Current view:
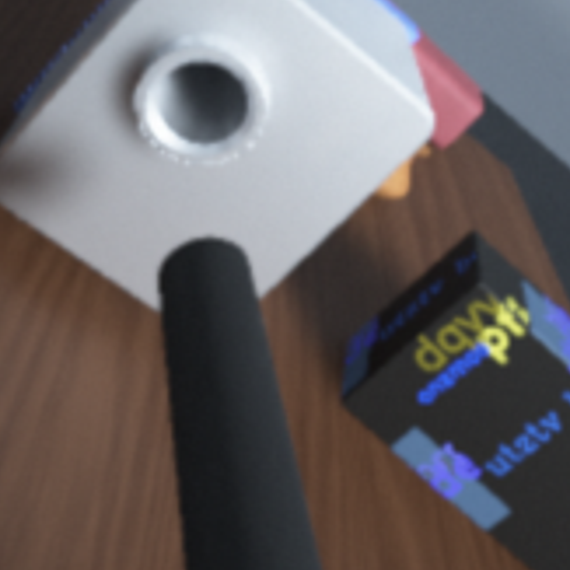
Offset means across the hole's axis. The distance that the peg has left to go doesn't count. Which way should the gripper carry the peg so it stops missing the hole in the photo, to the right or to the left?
It should carry it to the left.
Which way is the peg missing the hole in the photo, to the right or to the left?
It's missing it to the right.
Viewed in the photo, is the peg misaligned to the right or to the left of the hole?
Right
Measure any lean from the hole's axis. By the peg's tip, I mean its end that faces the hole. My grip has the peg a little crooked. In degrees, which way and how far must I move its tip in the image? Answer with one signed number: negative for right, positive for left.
-12°
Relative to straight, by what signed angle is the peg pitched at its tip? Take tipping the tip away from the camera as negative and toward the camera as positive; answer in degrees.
+2°
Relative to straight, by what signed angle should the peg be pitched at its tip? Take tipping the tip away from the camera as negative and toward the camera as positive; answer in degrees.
-2°
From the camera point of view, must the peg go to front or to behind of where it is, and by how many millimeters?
To front, 9.3 mm
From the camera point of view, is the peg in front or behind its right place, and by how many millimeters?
Behind, 9.3 mm
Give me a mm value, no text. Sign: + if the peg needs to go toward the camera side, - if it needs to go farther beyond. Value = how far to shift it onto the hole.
9.3
